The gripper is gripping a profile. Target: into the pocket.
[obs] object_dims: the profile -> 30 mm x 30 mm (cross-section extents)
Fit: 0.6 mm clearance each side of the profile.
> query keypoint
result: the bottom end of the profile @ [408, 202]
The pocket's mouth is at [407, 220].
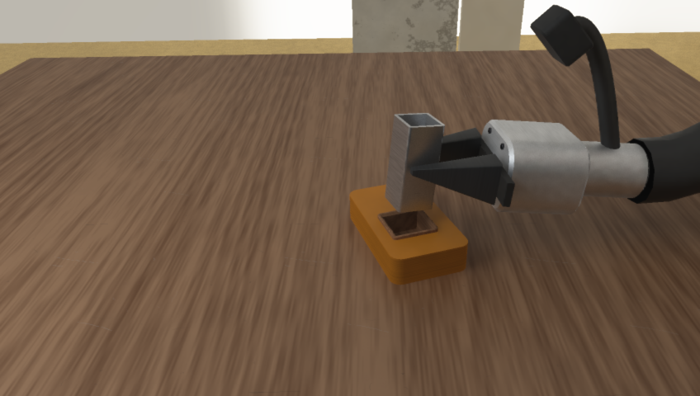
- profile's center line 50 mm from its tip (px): [415, 145]
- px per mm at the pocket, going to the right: 1.2
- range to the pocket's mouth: 47.7 cm
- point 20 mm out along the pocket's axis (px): [407, 199]
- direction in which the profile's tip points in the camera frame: [-0.08, 0.89, 0.45]
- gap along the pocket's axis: 13.6 mm
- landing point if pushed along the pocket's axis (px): [407, 216]
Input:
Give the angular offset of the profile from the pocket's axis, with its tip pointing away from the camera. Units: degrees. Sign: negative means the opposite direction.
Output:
-3
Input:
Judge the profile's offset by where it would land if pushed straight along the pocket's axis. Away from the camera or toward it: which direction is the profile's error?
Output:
Away from the camera.
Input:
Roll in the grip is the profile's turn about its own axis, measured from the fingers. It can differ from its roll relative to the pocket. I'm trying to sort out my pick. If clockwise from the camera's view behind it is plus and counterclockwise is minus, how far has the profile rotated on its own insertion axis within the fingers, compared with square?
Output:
-16°
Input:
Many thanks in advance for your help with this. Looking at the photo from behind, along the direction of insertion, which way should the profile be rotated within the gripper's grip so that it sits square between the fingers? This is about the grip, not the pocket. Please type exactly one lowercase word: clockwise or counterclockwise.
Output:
clockwise
